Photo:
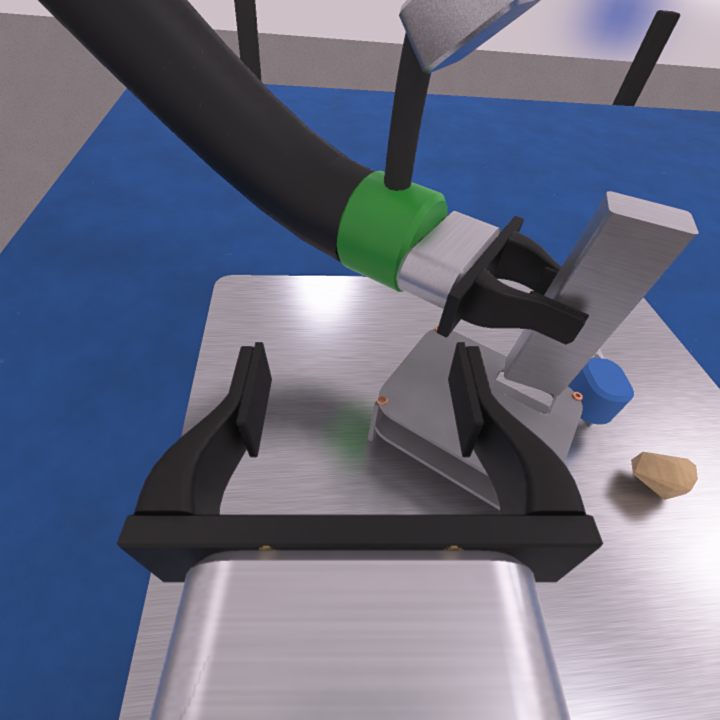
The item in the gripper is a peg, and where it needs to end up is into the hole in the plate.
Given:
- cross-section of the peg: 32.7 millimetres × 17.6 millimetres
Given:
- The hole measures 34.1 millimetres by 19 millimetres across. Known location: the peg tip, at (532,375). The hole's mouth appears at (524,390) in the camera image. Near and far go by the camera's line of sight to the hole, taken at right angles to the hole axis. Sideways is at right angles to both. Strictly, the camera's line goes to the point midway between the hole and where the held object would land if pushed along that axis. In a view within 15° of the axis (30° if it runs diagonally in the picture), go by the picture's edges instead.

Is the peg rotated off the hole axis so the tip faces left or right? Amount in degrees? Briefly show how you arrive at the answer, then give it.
Tip at (532,375)
50 mm back along its center line: (577,314)
If it were straight, that would be at (572,310)
The difference has a component of 5.4 px right
At about 2.22 px/mm, that's 5.4 / 2.22 = 2.4 mm
Its top leans asin(2.4 / 50) = 3° that way, so its tip points left
Final answer: left, 3°

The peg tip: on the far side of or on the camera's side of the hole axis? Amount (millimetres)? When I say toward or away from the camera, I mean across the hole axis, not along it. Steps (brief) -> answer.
Tip at (532,375), hole at (524,390)
Gap along the axis ≈ 12.7 mm
Pushed straight in, it lands at (524,389)
Its miss has a component of 0.8 px away from the camera
Scale that way ≈ 1.18 px/mm
Offset = 0.8 / 1.18 = 0.7 mm
Final answer: far side, 0.7 mm

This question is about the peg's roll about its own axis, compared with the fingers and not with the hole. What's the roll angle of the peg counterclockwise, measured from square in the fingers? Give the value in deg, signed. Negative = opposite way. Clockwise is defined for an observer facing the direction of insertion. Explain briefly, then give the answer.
Across its tip, its midline runs from (504,367) to (560,384)
Square in the fingers, that would run from (506,362) to (559,390)
So it's rolled about 16° counterclockwise
Final answer: +16

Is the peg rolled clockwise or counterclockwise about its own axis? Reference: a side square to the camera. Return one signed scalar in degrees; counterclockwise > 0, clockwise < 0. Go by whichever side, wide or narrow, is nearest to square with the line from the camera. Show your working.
Across its tip, its midline runs from (504,367) to (560,384)
Square to the camera, that would run from (507,360) to (558,392)
So it's rolled about 22° counterclockwise
Final answer: +22

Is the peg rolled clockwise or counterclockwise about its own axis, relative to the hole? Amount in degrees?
counterclockwise, 16°

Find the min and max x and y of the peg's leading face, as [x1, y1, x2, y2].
[503, 356, 560, 396]

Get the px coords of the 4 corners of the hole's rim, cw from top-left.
(502,367), (556,393), (547,414), (491,386)

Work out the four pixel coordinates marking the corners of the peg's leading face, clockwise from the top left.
(506,356), (560,373), (560,396), (503,378)

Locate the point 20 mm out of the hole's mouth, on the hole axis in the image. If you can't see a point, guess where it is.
(537,368)

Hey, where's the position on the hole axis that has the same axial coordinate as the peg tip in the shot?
(532,376)
